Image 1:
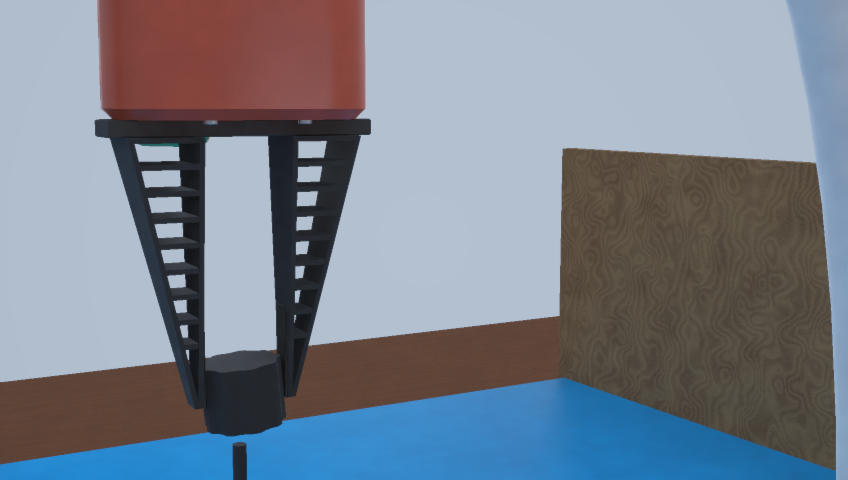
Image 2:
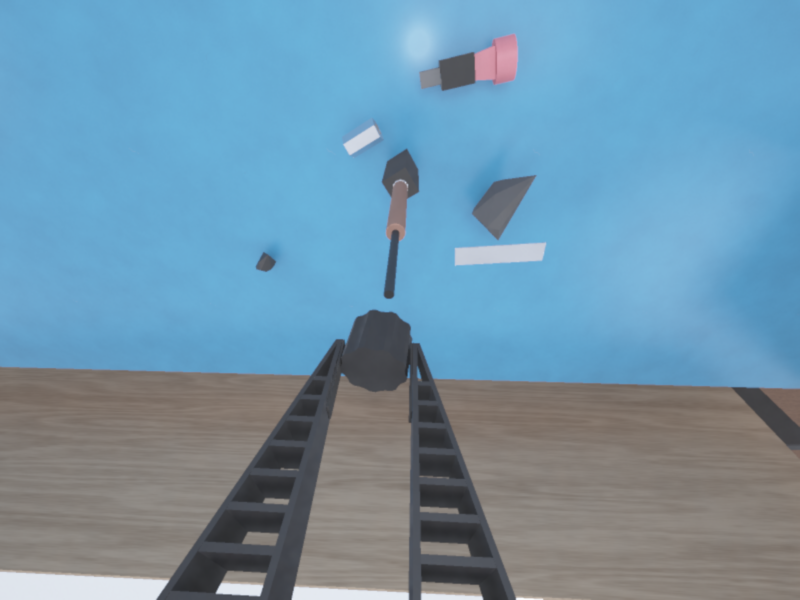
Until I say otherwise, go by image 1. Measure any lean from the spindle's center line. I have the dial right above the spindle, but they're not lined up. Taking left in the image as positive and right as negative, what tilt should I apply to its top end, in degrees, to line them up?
-5°
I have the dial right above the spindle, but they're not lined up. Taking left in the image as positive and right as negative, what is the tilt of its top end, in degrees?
5°
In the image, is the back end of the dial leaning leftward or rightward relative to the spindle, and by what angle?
Leftward, 5°
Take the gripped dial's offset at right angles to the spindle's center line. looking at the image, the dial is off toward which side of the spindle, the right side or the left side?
the right side
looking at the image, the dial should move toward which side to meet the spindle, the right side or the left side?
the left side
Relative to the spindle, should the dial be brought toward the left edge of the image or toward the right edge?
It should be brought toward the left edge.
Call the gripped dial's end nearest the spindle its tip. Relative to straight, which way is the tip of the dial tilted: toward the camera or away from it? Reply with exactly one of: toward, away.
away
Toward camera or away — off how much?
14 mm toward the camera.
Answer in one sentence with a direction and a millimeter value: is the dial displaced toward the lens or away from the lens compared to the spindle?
It is displaced 14 mm toward the lens.
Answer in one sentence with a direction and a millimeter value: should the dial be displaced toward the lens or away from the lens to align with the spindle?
It should be displaced 14 mm away from the lens.
